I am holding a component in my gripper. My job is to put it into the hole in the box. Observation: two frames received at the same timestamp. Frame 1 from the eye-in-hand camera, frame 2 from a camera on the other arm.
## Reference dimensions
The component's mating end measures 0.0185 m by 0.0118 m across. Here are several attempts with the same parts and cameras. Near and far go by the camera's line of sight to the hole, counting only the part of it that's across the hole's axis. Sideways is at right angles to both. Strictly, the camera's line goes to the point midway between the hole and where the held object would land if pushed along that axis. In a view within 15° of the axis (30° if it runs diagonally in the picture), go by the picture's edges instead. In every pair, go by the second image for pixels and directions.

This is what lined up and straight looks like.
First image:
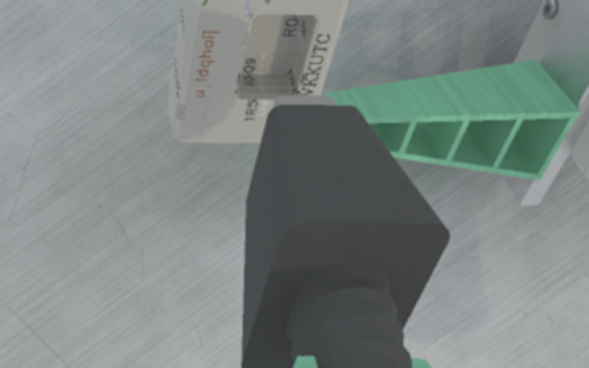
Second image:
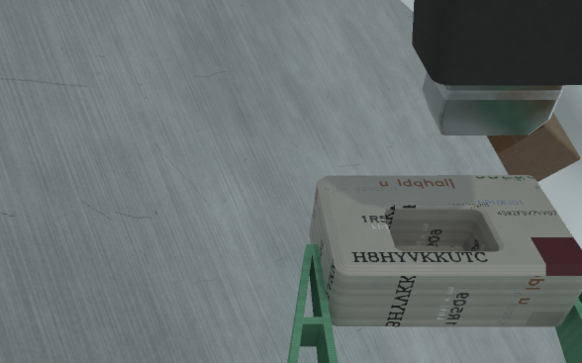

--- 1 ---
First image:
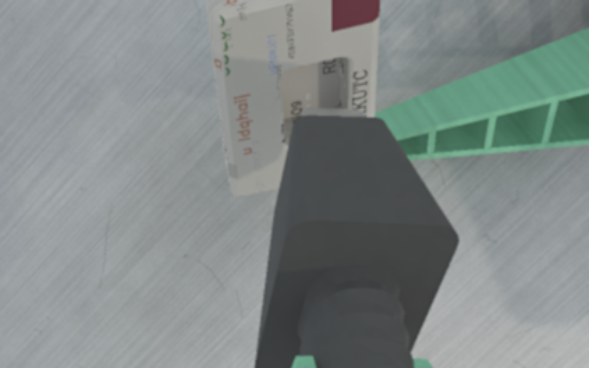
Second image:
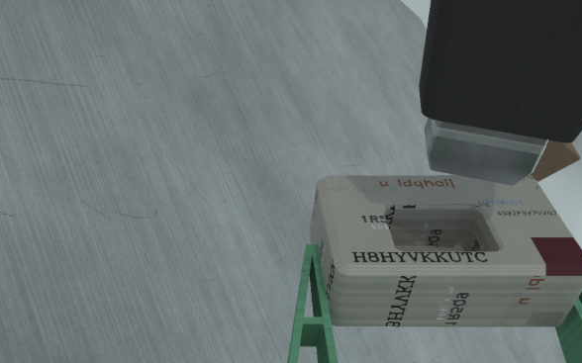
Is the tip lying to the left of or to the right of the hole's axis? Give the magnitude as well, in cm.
Right, 0.1 cm

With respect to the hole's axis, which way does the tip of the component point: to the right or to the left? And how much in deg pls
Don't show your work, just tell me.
Left, 3°

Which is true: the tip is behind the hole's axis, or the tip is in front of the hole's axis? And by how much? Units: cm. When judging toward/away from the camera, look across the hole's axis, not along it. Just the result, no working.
Behind, 0.2 cm

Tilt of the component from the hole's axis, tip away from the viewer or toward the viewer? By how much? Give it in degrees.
Toward, 7°

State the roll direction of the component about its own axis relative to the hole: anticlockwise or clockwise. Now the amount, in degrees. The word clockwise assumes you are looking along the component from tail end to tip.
Clockwise, 13°

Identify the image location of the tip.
(469, 166)

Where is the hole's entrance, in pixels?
(440, 227)

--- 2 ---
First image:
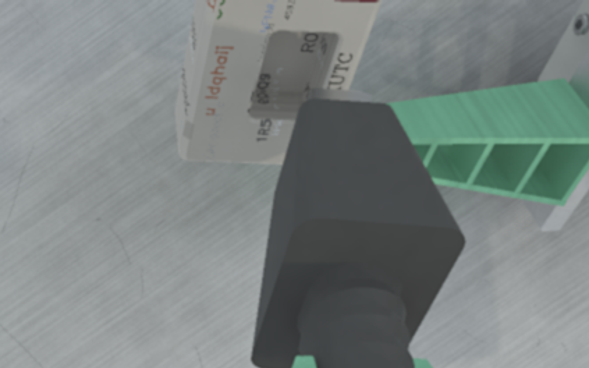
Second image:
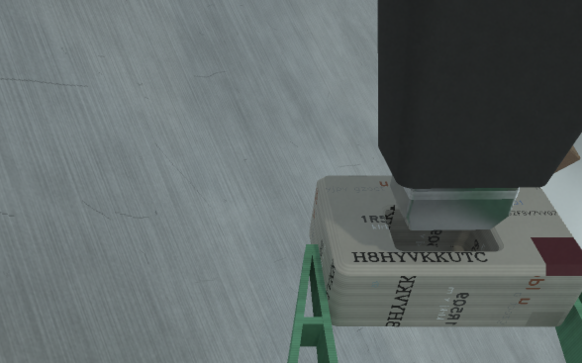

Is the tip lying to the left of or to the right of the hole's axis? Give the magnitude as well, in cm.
0.0 cm

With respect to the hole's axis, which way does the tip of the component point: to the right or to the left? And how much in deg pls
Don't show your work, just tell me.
Right, 2°

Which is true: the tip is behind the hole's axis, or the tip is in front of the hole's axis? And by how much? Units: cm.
In front, 0.8 cm

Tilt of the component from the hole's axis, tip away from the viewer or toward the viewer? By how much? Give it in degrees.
Toward, 4°

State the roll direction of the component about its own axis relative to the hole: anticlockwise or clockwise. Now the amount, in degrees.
Anticlockwise, 1°

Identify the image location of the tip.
(442, 215)

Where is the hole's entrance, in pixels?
(440, 227)

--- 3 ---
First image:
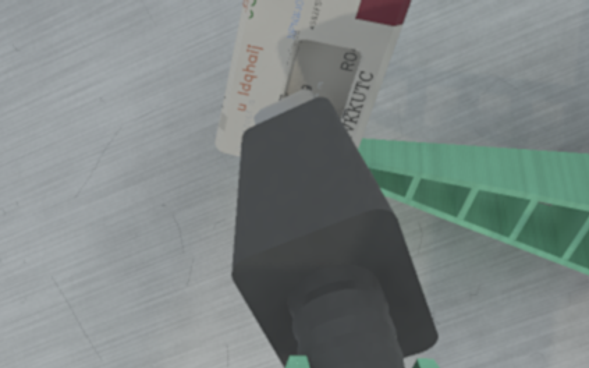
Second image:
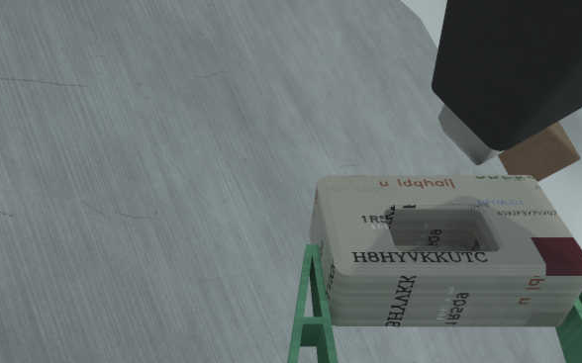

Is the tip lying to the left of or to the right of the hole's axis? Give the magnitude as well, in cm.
Right, 0.3 cm

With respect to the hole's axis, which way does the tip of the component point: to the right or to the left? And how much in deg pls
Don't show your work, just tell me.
Left, 9°

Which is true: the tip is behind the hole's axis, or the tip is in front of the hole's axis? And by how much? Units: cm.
Behind, 0.3 cm

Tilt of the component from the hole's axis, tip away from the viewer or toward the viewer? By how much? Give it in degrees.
Away, 19°

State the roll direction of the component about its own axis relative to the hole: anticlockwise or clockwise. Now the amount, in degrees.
Anticlockwise, 31°

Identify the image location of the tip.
(491, 129)

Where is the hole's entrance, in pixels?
(440, 227)

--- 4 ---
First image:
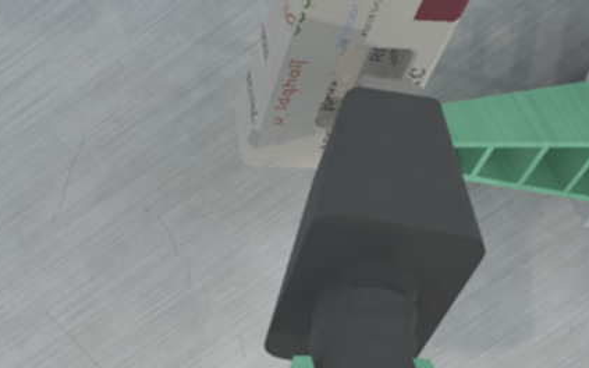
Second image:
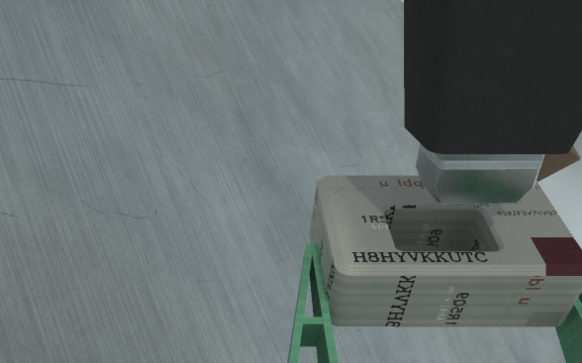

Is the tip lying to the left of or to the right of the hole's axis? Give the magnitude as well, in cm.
Right, 0.3 cm

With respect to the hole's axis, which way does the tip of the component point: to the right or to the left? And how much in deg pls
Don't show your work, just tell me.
Right, 5°

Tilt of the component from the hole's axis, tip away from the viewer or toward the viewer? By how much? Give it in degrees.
Toward, 11°

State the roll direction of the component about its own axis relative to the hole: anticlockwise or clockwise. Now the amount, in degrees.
Anticlockwise, 2°

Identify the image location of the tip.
(468, 192)

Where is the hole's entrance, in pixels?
(440, 227)
